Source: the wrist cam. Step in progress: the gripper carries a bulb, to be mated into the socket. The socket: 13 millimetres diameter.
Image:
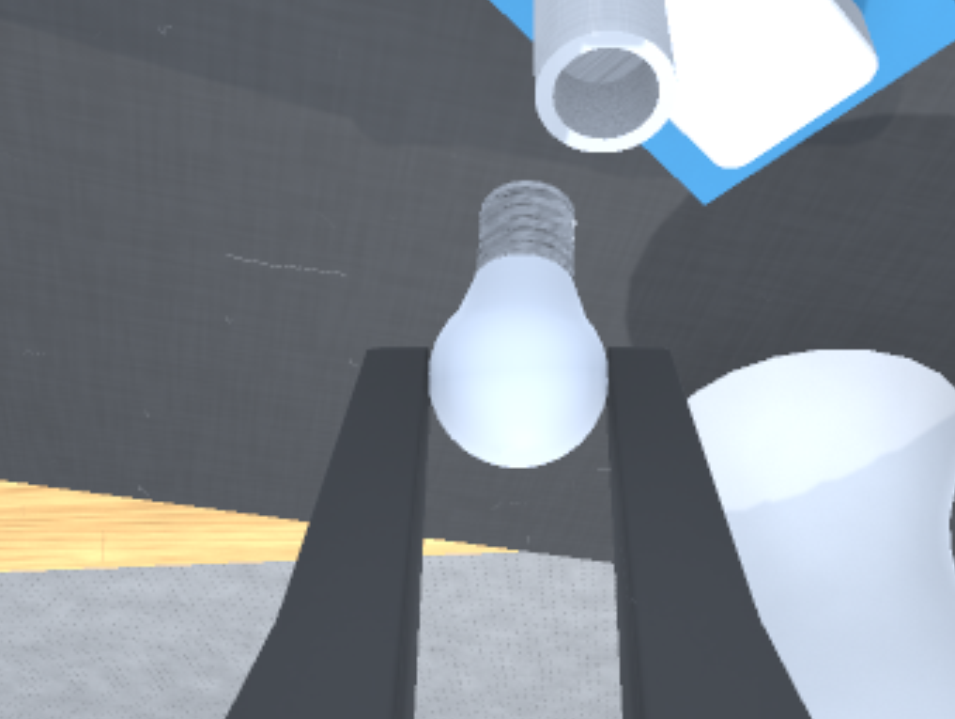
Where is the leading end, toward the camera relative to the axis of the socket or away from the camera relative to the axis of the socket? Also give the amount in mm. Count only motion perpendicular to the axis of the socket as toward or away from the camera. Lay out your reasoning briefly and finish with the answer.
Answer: Leading end at [528, 211], socket at [605, 94]
Gap along the axis ≈ 8.5 mm
Pushed straight in, it lands at [528, 168]
Its miss has a component of 69.1 px away from the camera
Scale that way ≈ 6.61 px/mm
Offset = 69.1 / 6.61 = 10.5 mm
Final answer: Away, 10.5 mm
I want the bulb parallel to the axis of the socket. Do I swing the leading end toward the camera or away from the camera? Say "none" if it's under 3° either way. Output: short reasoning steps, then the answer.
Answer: Leading end at [528, 211]
30 mm back along its center line: [516, 416]
If it were straight, that would be at [530, 395]
The difference has a component of 21.9 px away from the camera
At about 5.89 px/mm, that's 21.9 / 5.89 = 3.7 mm
Its back end leans asin(3.7 / 30) = 7° that way, so its leading end points toward the camera
Final answer: Away
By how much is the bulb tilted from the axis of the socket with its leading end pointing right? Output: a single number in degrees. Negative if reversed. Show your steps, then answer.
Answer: Leading end at [528, 211]
30 mm back along its center line: [516, 416]
If it were straight, that would be at [530, 395]
The difference has a component of 16.3 px left
At about 9.17 px/mm, that's 16.3 / 9.17 = 1.8 mm
Its back end leans asin(1.8 / 30) = 3° that way, so its leading end points right
Final answer: 3
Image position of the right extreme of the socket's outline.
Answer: [659, 91]
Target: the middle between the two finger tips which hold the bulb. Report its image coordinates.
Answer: [518, 360]
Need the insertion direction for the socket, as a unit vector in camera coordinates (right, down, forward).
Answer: [0.00, -0.78, 0.63]
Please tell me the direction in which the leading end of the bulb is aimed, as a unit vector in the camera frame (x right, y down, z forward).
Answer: [0.05, -0.85, 0.53]
